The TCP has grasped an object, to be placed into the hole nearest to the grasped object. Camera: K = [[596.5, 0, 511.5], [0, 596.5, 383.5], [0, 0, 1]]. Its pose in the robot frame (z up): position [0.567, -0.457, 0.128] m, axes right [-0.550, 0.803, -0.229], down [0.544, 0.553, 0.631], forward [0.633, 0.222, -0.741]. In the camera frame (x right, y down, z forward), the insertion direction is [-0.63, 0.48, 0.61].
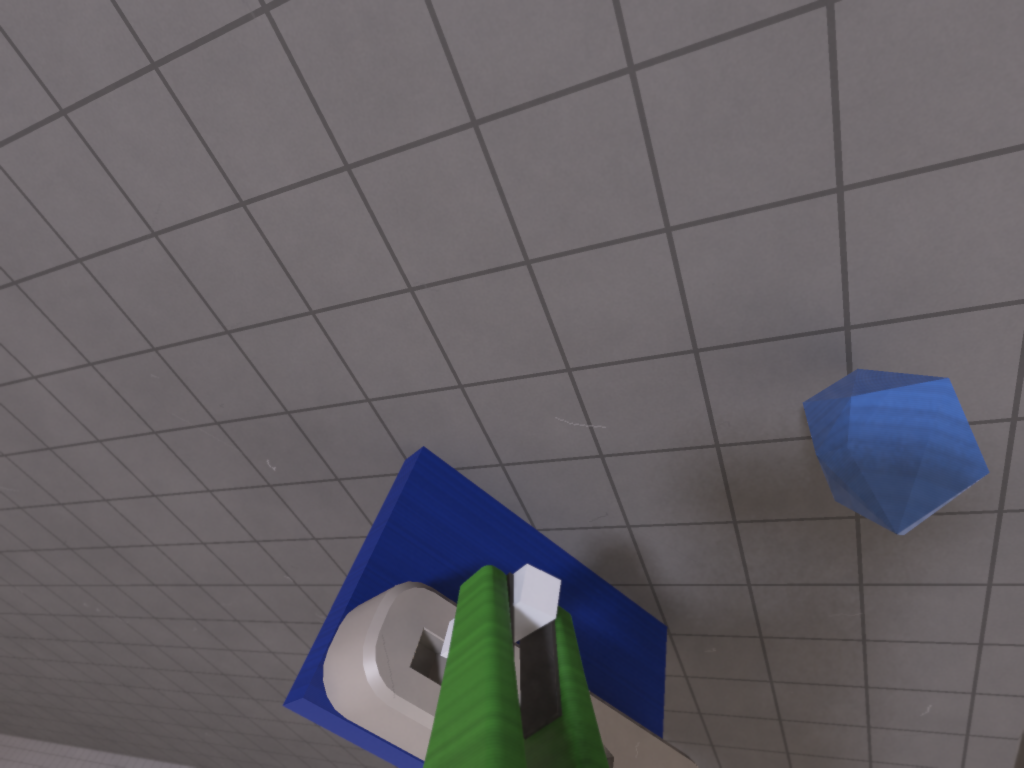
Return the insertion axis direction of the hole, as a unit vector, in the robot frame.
[0.99, -0.11, 0.00]
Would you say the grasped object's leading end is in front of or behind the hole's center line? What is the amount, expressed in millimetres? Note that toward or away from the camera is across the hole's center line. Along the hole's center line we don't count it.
3.0 mm behind
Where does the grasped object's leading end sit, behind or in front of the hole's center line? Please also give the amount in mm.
3.0 mm behind
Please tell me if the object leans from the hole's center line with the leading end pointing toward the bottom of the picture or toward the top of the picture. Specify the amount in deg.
7° down
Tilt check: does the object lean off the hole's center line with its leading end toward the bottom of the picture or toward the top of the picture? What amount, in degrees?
7° down
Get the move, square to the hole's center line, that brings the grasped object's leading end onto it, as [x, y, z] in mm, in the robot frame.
[-0.2, -2.0, 2.3]
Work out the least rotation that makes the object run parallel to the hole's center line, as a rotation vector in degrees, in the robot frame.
[0, 0, -10]
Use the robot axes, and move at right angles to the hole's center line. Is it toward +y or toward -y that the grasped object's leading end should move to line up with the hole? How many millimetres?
2.0 mm -y
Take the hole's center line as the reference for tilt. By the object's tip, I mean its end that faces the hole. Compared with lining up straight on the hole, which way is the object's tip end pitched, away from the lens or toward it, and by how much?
Away from the lens, 8°
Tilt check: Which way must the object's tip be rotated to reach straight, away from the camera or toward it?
The tip must be rotated 8° toward the camera.
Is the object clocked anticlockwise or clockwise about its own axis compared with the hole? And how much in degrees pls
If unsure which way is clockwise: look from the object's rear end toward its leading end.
3° anticlockwise
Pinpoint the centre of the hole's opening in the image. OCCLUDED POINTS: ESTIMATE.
[433, 656]
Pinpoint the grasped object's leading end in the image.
[460, 644]
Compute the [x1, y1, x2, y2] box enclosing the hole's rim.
[410, 628, 453, 684]
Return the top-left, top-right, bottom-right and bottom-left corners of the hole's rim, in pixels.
[424, 628], [453, 647], [441, 684], [410, 666]
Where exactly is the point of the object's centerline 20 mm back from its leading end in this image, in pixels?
[502, 616]
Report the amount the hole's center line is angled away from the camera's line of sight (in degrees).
35
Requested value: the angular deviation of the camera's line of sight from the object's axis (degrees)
30
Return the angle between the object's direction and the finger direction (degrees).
74
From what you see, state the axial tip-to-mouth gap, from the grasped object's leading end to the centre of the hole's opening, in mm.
7.1
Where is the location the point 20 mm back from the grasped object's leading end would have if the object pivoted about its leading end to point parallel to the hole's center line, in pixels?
[515, 624]
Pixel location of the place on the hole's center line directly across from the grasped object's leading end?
[450, 650]
